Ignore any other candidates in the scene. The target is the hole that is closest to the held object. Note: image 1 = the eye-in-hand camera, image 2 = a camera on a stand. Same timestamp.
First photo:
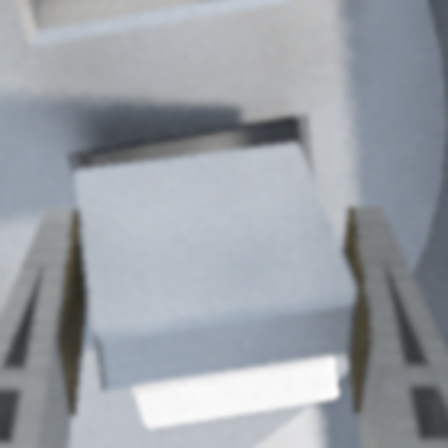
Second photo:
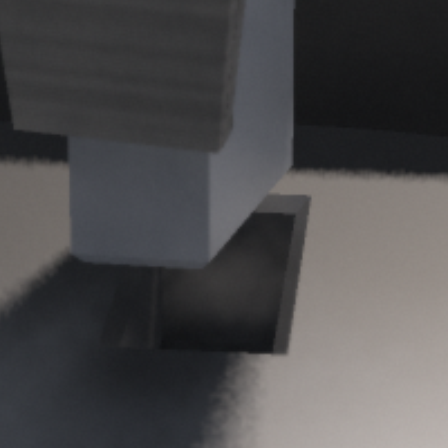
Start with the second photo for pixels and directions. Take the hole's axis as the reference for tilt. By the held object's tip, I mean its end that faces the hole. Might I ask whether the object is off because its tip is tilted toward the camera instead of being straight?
Yes

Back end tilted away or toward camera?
away

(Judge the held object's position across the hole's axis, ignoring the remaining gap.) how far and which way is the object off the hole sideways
2.1 mm left

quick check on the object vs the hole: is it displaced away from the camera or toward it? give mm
toward the camera, 0.8 mm

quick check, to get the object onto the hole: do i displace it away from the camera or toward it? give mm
away from the camera, 0.8 mm

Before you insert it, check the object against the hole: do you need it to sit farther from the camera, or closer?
Farther
